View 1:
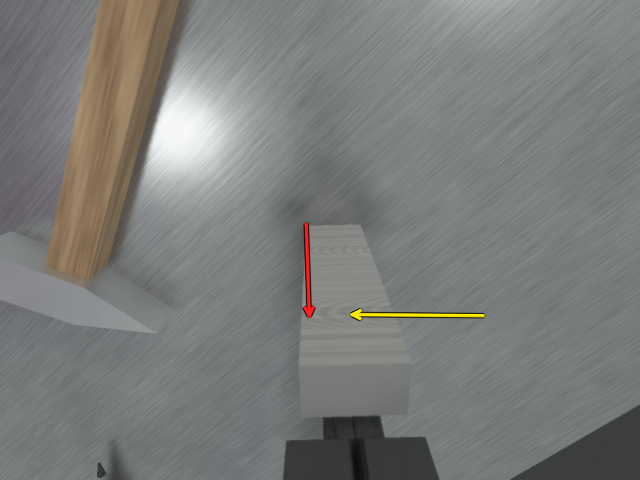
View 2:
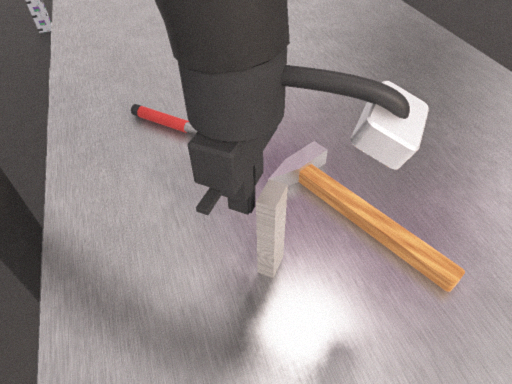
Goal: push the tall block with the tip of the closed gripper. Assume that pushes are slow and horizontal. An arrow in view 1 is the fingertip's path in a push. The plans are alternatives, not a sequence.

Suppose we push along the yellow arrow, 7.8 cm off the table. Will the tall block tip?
Yes

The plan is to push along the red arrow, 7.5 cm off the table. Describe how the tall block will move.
It starts to tip over.
